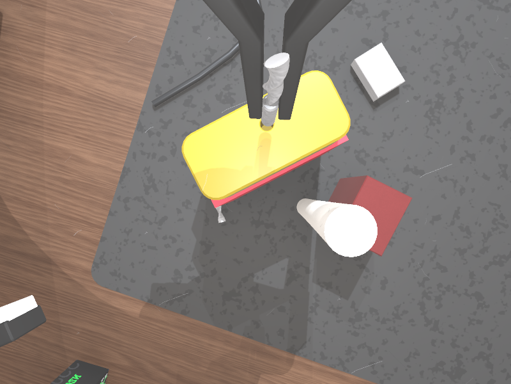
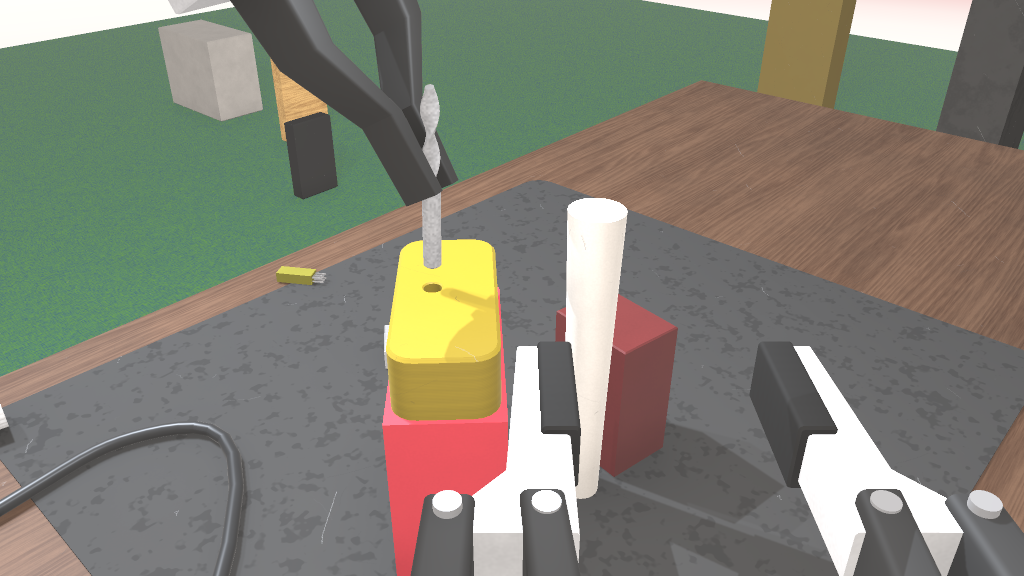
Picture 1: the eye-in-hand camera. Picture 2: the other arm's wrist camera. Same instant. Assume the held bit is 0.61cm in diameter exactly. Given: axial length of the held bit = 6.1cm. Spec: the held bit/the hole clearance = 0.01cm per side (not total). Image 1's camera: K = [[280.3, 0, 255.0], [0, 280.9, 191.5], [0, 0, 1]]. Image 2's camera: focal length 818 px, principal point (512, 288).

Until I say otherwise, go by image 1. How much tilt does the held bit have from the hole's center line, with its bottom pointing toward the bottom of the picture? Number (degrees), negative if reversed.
-1.0
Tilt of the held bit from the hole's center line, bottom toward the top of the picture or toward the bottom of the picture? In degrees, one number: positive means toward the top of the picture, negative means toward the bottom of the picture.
+1.0
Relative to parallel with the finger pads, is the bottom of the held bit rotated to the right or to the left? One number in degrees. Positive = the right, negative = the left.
-1.7
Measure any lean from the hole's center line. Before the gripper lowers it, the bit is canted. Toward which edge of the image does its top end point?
Right
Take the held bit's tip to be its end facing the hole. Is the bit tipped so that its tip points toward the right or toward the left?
Its tip points toward the left.
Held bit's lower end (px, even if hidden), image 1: (268, 119)
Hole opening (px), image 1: (266, 123)
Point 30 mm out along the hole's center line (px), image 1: (266, 105)
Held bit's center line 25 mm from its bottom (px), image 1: (270, 104)
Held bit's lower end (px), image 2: (432, 265)
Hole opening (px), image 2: (432, 287)
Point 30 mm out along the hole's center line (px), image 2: (428, 207)
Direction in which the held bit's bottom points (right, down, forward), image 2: [-0.03, 0.87, 0.49]
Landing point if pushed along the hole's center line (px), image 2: (433, 286)
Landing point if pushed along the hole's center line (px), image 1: (268, 123)
